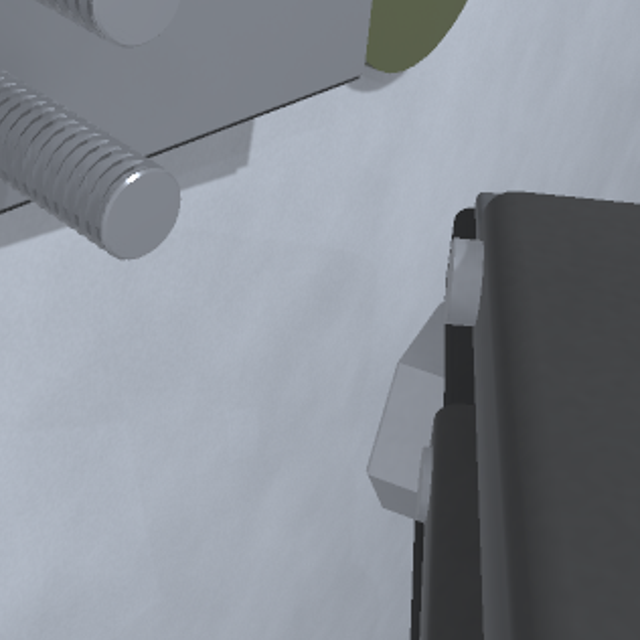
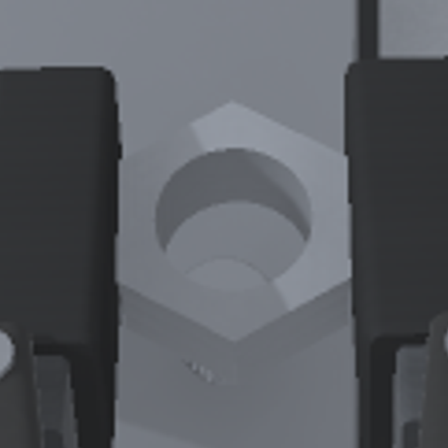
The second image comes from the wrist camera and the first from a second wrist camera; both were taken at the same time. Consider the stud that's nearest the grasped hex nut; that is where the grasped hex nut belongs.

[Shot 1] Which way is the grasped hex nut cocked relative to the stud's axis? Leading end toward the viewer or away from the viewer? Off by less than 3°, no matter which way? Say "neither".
Toward

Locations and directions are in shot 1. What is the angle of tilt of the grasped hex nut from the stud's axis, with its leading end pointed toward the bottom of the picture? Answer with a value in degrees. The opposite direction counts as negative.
13

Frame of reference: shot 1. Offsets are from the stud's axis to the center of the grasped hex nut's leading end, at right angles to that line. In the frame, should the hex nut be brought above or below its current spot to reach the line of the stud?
Above

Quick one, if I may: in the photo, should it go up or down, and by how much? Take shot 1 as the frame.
Up, 1.3 mm

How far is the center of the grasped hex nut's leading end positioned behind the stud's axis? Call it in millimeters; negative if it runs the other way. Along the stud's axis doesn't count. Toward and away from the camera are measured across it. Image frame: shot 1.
0.6

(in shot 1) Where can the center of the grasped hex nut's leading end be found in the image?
[409, 405]

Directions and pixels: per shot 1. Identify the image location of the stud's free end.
[144, 215]

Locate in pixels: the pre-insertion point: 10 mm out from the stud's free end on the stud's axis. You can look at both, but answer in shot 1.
[216, 262]

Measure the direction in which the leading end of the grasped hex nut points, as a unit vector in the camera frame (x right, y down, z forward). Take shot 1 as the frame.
[-0.92, -0.32, 0.21]

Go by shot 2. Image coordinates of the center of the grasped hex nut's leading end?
[236, 269]

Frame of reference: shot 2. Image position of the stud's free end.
[223, 310]

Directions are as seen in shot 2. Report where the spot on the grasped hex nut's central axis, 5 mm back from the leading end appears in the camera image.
[234, 239]

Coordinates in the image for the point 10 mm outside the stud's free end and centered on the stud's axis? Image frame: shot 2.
[222, 298]

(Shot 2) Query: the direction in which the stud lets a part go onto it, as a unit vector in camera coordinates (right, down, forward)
[0.00, 0.15, 0.99]

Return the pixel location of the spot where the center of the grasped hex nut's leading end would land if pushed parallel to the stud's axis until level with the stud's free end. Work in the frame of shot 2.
[238, 315]

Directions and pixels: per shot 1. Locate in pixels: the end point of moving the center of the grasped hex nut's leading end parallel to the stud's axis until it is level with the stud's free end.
[140, 229]

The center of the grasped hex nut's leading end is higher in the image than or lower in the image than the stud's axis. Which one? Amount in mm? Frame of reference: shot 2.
Lower, 0.5 mm
